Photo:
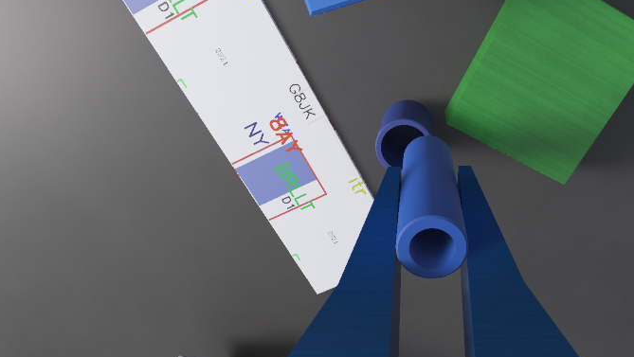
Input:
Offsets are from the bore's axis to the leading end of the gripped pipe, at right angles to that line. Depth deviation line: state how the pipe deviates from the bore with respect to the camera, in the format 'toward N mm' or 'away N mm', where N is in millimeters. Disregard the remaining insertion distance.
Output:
away 1.3 mm
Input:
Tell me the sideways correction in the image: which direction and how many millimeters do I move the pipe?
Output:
Left, 7.7 mm
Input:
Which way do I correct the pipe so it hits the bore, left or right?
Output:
left
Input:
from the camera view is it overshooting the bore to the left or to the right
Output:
to the right
